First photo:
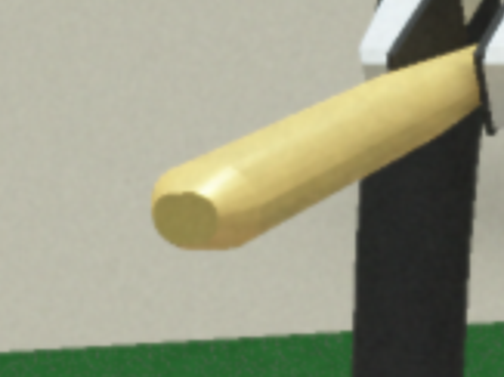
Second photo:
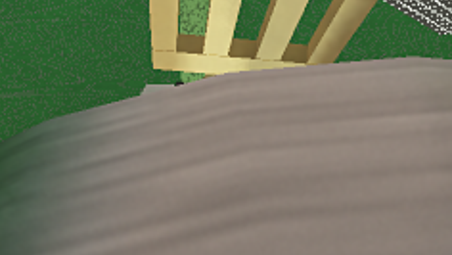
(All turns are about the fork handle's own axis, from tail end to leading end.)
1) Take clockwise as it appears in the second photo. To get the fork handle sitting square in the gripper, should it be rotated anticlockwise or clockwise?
anticlockwise
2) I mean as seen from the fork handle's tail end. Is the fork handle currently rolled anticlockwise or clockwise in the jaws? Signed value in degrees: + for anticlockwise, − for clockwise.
-5
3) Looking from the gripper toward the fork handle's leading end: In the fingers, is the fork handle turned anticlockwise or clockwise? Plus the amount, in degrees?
clockwise, 5°
